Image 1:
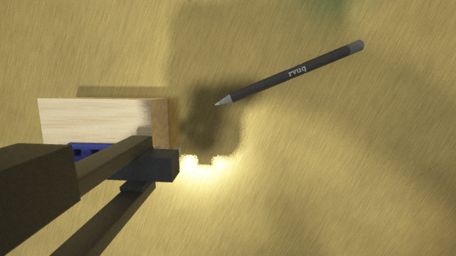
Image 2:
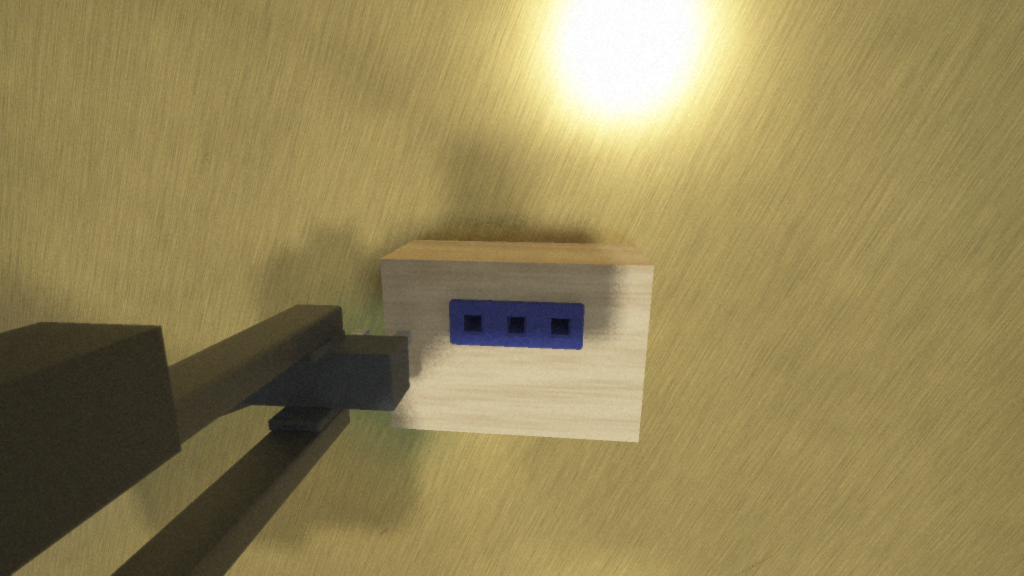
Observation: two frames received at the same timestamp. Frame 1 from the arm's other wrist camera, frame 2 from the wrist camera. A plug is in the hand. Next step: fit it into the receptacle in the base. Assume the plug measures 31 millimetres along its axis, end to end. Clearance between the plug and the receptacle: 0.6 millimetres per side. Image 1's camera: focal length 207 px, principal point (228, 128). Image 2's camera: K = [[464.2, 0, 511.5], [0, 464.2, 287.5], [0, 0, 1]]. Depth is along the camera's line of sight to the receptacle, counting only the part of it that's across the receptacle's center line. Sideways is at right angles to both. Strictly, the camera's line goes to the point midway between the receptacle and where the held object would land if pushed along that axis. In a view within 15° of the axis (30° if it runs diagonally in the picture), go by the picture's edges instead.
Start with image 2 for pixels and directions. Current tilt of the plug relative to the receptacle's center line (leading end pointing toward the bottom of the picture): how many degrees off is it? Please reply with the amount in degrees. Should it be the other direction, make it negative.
2.9

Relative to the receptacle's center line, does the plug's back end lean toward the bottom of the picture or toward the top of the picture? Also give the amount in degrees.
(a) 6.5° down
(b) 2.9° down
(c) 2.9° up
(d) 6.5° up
c

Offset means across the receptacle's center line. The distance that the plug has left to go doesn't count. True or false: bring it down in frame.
False

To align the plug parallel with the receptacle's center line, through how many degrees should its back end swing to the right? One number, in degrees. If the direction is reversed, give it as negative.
-1.4

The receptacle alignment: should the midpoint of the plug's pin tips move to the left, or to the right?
Right

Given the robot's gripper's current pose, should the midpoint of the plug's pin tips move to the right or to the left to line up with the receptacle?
Right
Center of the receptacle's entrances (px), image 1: (94, 153)
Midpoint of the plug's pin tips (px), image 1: (159, 149)
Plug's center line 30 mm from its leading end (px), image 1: (135, 168)
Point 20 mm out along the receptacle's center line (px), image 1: (70, 164)
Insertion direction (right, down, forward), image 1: [0.05, -0.17, 0.98]
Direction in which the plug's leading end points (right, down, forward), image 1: [0.07, -0.22, 0.97]
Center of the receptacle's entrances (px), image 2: (515, 325)
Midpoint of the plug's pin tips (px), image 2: (363, 335)
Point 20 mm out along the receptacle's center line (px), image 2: (507, 355)
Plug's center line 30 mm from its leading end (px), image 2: (310, 378)
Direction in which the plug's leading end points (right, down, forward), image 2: [0.07, -0.22, 0.97]
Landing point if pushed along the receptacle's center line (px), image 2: (364, 334)
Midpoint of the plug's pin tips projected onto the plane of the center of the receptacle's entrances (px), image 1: (159, 148)
